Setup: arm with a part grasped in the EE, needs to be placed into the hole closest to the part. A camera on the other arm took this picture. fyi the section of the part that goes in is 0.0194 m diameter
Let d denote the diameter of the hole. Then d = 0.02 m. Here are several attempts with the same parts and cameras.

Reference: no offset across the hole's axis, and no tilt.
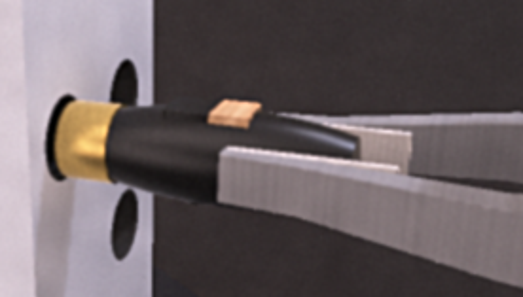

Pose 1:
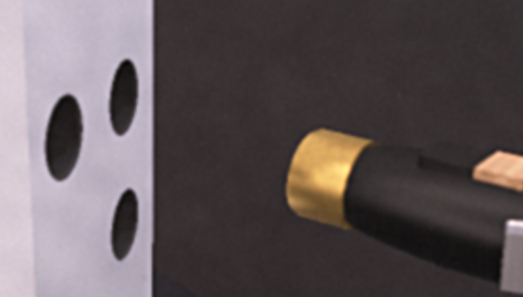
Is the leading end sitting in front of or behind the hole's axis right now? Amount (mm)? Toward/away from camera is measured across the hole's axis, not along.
In front, 5 mm
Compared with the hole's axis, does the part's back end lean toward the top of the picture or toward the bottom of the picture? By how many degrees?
Down, 7 degrees
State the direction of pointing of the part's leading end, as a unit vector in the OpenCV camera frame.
[-0.76, -0.25, 0.60]
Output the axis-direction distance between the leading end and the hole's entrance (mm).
62 mm
